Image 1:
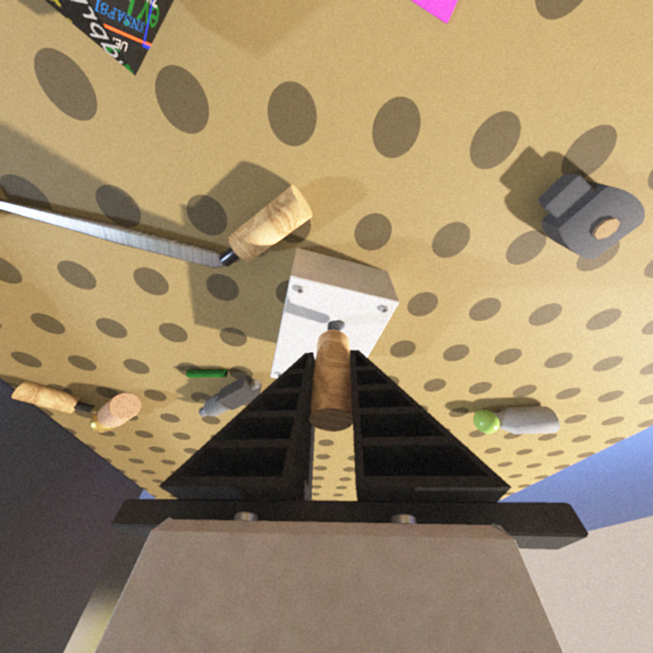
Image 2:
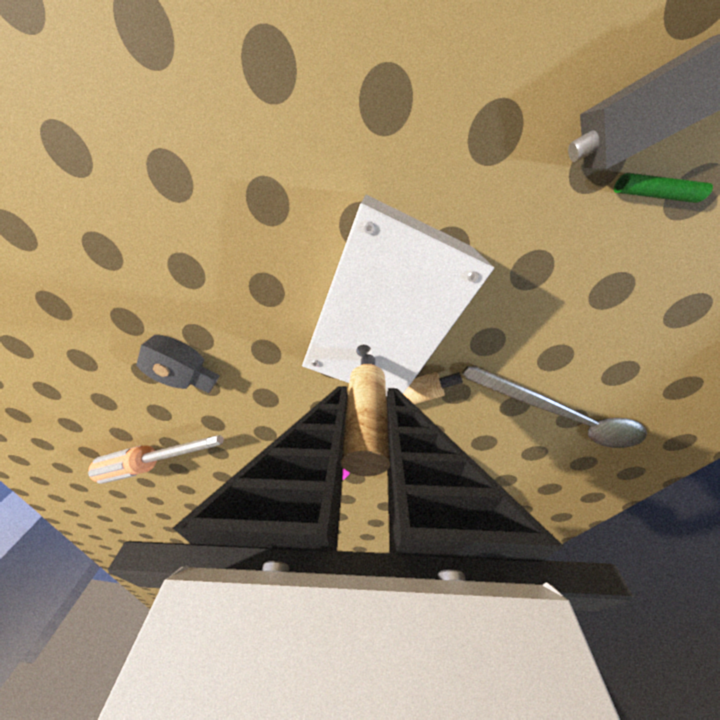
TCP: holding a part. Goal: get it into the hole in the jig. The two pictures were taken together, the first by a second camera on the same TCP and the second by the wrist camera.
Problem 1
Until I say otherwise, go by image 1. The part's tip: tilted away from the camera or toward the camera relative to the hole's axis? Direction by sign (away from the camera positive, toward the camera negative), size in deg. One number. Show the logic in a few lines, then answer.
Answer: If it were straight, the part would be seen about 41° from end-on
It's seen about 39° from end-on
Its back end leans 41 - 39 = 2° toward the camera, so its tip points away from the camera
=> 2
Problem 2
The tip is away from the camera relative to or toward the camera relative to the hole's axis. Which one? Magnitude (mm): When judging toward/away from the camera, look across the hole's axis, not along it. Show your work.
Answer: Image 1: tip at [333, 325], hole at [338, 325]
Image 2: tip at [368, 359], hole at [364, 350]
Let g be the gap along the axis, d the offset away from image 1's camera, and s the offset to the right in image 1
s ≈ -2.3 mm
In image 1 it looks -0.1 mm out along the axis: 0.66 g + 0.75 d + 0.01 s = -0.1
In image 2 it looks 3.7 mm out along the axis: 0.57 g - 0.82 d + 0.01 s = 3.7
Solving: g = 2.8 mm, d = -2.6 mm
=> toward, 2.6 mm
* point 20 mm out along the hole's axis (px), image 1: [339, 353]
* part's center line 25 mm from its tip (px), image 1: [332, 362]
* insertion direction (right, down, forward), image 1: [0.00, -0.66, 0.75]
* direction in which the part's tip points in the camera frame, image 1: [0.04, -0.63, 0.78]
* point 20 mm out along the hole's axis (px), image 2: [361, 379]
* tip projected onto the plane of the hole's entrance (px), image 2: [368, 355]
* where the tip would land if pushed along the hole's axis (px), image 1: [333, 321]
